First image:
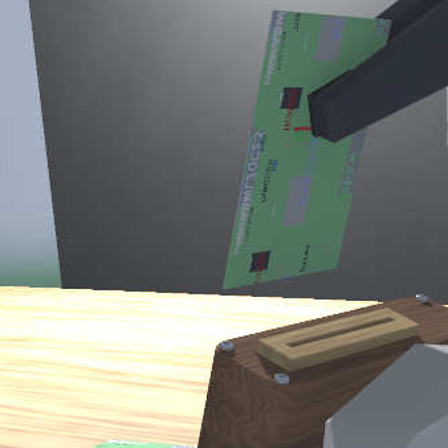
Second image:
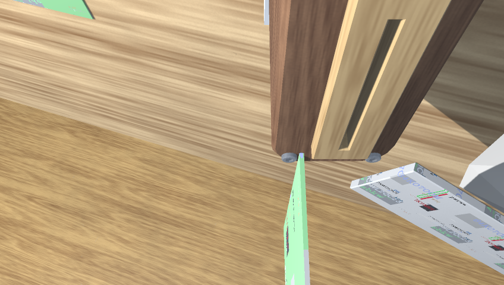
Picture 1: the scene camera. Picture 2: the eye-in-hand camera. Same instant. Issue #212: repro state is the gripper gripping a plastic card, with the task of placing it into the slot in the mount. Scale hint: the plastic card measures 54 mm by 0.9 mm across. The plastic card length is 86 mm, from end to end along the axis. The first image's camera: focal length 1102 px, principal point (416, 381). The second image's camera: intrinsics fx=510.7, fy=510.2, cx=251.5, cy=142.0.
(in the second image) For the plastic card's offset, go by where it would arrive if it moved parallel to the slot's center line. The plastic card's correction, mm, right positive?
18.3 mm
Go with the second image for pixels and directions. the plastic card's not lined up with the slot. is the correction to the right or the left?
to the right
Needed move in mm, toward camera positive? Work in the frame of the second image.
16.5 mm
